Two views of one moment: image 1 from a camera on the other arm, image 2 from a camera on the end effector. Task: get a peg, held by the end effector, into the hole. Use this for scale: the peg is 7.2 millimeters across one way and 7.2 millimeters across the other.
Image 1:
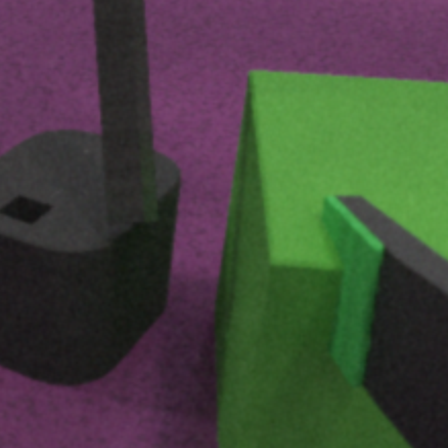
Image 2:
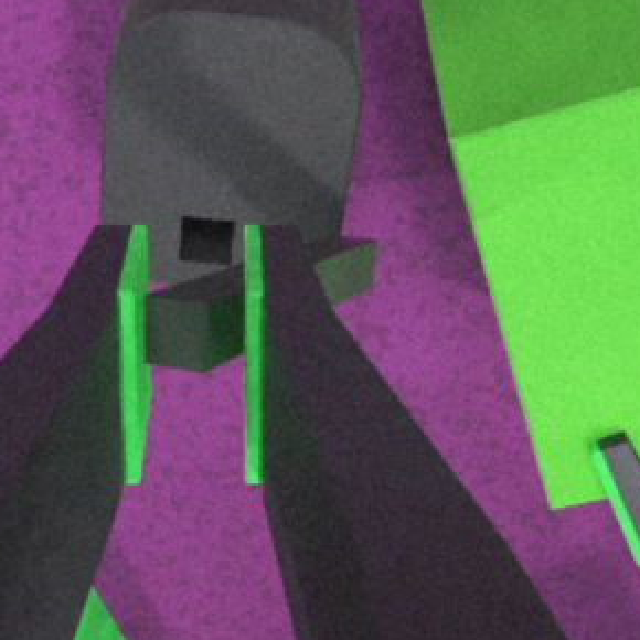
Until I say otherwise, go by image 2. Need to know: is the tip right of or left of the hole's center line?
right

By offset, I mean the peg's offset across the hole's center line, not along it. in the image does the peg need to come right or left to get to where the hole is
left

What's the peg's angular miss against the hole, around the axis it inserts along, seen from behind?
6 degrees counterclockwise

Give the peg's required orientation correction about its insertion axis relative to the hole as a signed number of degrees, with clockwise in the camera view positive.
6°

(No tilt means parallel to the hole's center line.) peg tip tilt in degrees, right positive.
18

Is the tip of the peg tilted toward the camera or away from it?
away
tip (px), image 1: (133, 223)
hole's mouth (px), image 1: (25, 209)
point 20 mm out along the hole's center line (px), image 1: (26, 114)
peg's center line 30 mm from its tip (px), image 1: (122, 58)
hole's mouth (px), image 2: (206, 241)
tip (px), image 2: (352, 260)
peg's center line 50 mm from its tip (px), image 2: (245, 304)
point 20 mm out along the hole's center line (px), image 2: (199, 316)
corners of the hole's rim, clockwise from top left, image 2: (182, 216), (235, 221), (230, 266), (178, 260)
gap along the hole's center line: 3.6 mm
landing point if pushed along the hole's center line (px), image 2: (351, 247)
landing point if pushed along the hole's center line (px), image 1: (131, 239)

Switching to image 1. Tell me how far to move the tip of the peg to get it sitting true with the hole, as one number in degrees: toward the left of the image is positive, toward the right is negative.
7°

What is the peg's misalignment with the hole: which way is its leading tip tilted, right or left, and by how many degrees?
Right, 7 degrees

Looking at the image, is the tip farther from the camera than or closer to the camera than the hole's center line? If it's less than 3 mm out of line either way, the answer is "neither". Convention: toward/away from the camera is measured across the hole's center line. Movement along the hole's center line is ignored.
closer

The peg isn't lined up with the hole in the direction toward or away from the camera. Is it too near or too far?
Too near
